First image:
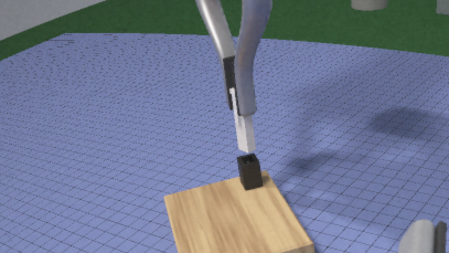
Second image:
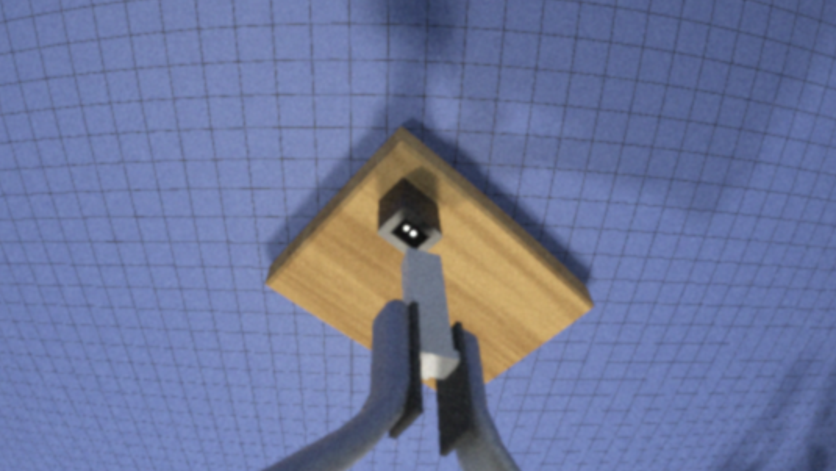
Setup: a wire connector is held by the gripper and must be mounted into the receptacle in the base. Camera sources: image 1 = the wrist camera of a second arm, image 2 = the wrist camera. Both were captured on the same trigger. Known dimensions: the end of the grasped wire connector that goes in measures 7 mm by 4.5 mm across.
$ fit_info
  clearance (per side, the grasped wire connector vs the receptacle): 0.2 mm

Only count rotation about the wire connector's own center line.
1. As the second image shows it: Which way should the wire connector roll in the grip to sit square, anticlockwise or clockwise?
clockwise
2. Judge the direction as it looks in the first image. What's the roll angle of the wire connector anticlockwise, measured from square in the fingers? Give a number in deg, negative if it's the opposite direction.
15
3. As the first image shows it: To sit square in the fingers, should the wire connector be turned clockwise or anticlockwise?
clockwise
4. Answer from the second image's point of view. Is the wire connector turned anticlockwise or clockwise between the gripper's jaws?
anticlockwise
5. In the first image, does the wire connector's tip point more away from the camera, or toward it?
away
